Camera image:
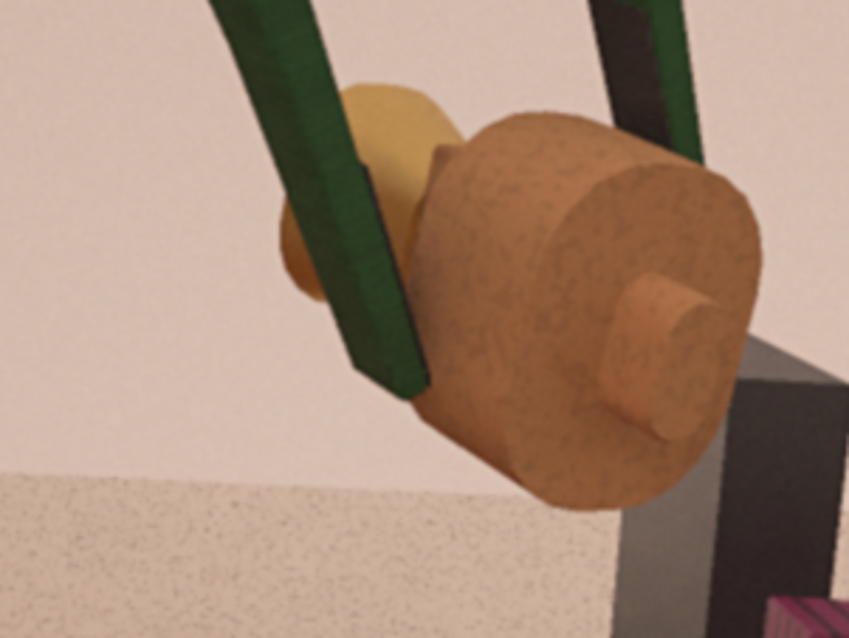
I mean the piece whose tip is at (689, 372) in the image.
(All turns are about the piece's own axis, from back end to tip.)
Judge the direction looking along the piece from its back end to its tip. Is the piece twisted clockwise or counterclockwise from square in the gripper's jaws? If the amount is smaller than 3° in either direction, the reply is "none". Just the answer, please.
counterclockwise
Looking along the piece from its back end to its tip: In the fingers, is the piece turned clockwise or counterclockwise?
counterclockwise
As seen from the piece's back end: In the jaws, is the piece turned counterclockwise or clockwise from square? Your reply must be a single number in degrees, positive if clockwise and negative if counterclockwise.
-32
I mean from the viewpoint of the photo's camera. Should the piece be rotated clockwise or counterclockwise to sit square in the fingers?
counterclockwise
